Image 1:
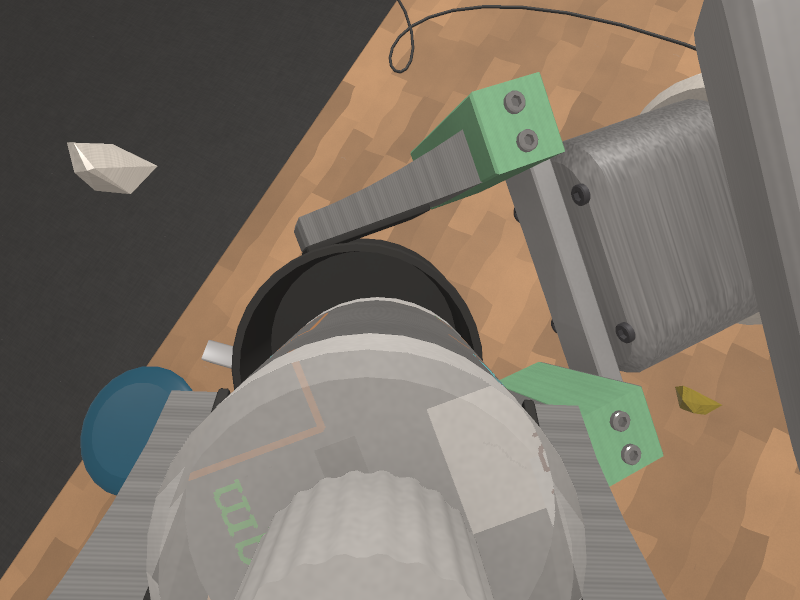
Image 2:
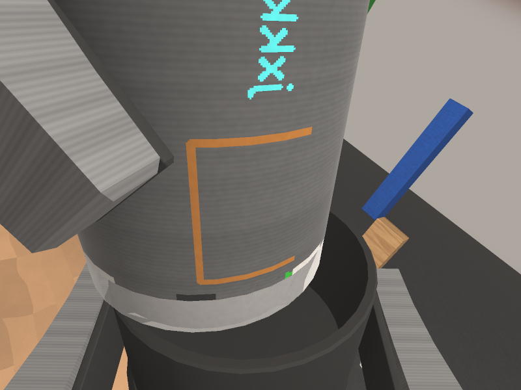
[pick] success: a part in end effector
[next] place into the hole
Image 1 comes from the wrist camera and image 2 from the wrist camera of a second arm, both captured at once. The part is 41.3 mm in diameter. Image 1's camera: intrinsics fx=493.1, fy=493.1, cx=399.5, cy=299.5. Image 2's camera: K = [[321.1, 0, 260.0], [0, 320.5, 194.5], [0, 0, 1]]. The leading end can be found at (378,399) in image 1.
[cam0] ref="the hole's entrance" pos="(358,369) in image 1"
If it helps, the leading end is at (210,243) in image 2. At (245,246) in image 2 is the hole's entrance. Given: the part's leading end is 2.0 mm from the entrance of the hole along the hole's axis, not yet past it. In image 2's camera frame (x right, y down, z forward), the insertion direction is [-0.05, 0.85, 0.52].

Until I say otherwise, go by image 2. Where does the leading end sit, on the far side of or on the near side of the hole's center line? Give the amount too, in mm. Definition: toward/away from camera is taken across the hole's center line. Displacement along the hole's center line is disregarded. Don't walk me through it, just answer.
Near side, 1.4 mm

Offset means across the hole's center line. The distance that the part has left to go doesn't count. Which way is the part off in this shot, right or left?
It's off to the left.

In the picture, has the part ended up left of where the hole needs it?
Yes

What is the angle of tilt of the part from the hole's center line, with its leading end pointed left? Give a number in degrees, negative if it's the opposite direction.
0

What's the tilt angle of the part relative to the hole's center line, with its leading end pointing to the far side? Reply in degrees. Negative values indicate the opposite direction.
0
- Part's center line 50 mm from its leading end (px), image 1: (370,549)
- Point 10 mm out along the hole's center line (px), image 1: (355,382)
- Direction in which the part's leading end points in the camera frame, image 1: [-0.03, -0.10, 0.99]
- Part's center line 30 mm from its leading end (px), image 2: (203,82)
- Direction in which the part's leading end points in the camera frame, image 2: [-0.05, 0.85, 0.52]
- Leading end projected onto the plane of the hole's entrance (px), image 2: (211,251)
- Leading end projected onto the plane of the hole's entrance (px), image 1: (378,396)

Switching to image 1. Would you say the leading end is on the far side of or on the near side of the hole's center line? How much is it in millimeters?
Far side, 5.0 mm

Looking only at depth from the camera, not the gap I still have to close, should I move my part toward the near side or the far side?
Toward the near side.
